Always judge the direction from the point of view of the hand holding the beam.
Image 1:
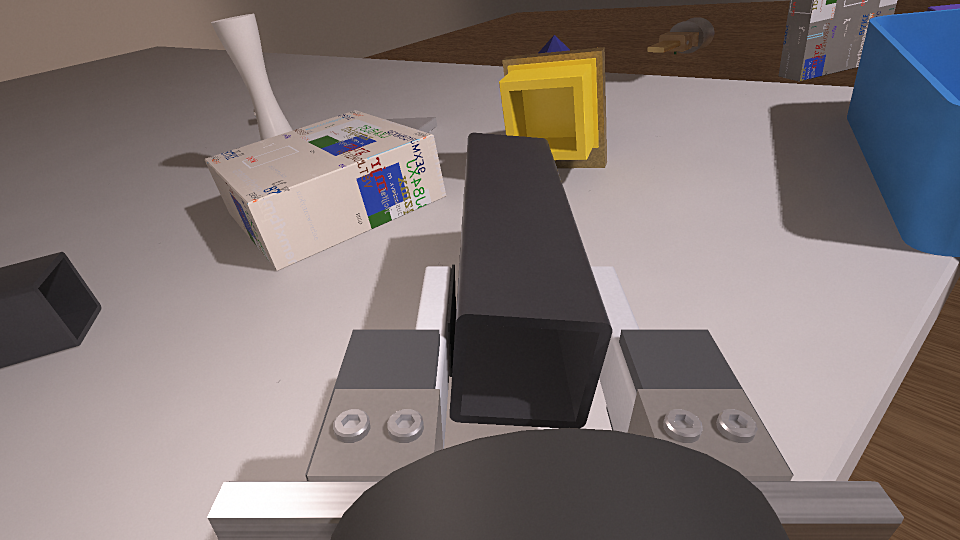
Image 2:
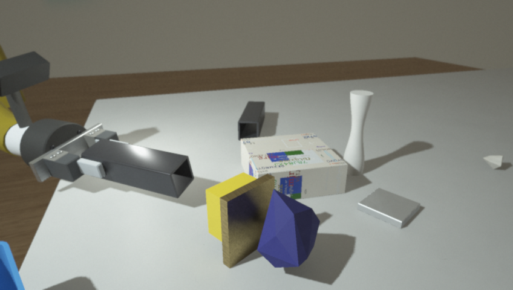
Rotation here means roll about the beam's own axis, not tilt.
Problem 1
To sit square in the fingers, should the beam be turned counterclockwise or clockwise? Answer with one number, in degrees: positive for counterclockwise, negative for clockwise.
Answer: +4.7
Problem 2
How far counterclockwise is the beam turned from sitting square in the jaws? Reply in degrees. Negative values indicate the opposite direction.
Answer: -4.7
